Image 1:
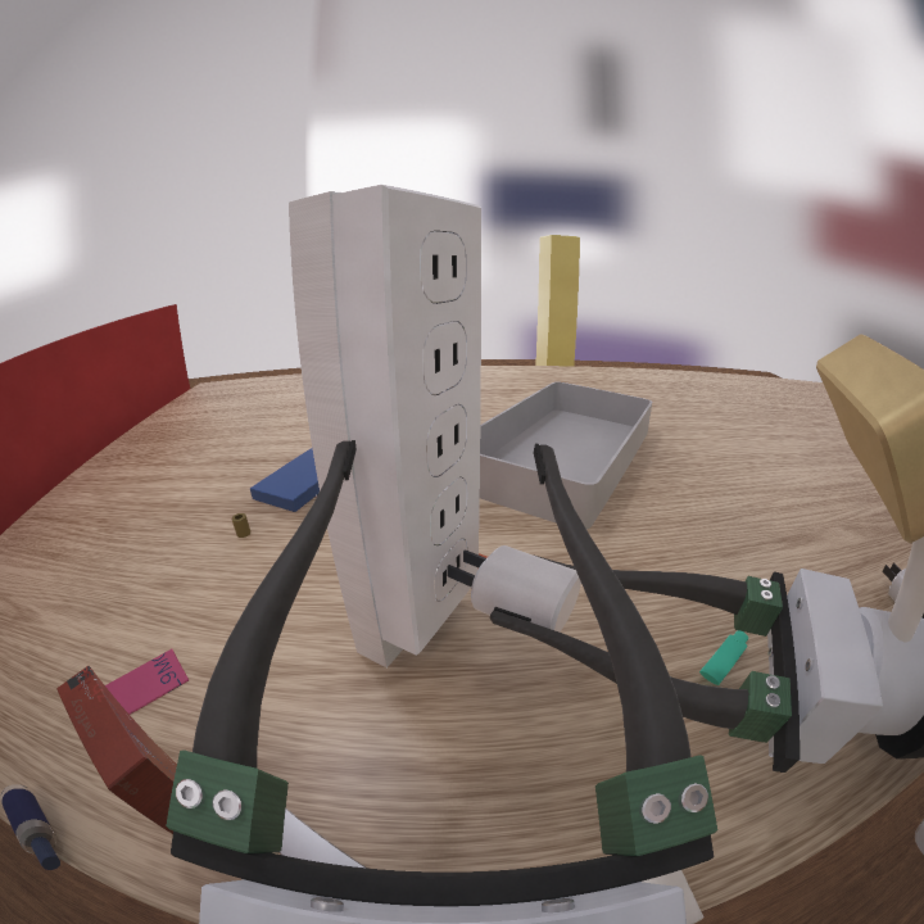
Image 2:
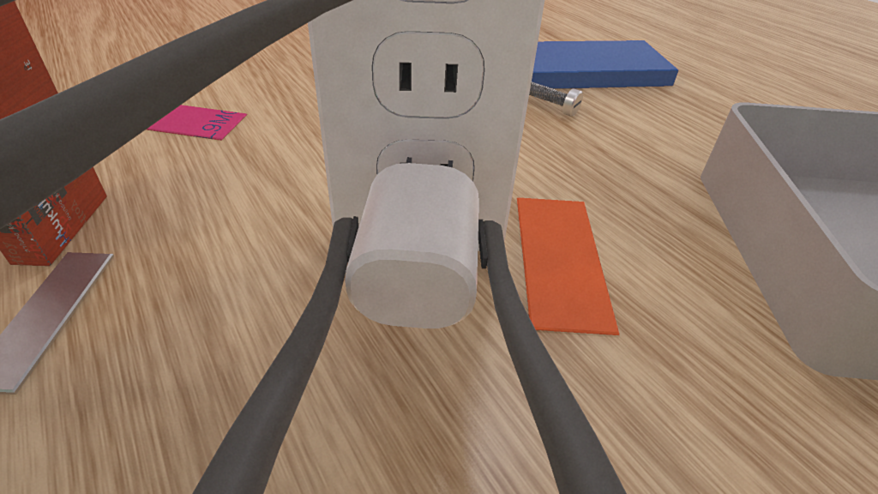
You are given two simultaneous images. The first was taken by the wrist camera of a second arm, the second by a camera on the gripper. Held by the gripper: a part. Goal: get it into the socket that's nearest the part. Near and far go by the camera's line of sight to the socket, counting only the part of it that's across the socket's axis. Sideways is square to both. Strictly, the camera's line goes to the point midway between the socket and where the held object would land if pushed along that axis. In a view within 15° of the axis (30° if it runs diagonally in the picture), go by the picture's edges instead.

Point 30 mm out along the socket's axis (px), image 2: (425, 235)
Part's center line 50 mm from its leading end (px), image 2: (412, 281)
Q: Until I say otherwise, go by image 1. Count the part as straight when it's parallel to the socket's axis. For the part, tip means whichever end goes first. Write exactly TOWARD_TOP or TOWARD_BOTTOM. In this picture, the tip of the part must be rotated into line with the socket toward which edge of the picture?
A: TOWARD_BOTTOM
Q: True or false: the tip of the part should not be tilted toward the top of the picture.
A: True
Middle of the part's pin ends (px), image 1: (455, 562)
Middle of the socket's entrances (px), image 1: (451, 569)
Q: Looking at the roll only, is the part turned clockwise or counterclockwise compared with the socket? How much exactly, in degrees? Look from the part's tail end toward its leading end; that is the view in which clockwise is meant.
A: 0.0 degrees
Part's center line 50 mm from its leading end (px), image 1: (557, 603)
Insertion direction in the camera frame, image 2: [-0.02, -0.66, 0.75]
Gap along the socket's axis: 1.5 mm
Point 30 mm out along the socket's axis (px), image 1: (512, 590)
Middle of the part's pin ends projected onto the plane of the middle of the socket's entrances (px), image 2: (429, 164)
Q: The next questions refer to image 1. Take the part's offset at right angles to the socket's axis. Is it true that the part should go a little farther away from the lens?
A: Yes
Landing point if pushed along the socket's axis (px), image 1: (452, 561)
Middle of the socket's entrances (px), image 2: (425, 174)
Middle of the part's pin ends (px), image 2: (429, 166)
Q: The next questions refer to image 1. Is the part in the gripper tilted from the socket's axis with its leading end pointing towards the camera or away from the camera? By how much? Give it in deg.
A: Away, 3.6 degrees
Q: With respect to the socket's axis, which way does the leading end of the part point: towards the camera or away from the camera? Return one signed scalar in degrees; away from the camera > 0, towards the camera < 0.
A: +3.6
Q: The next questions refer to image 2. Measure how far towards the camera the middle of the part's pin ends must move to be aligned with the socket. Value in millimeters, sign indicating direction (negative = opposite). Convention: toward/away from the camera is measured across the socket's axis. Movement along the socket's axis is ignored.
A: -3.8
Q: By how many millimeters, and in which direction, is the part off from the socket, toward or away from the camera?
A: 3.8 mm toward the camera
